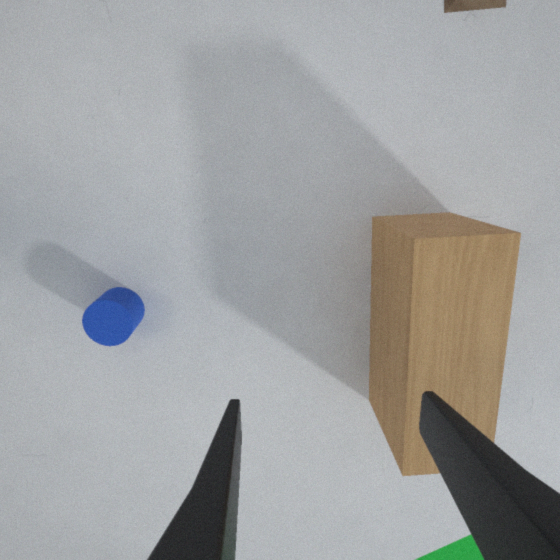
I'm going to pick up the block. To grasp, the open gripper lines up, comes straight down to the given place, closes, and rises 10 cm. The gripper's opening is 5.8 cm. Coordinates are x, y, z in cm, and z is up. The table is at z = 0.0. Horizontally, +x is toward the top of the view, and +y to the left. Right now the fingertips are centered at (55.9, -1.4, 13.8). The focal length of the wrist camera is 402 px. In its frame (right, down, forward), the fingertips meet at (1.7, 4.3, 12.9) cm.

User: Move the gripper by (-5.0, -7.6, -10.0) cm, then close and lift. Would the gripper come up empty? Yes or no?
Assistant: No
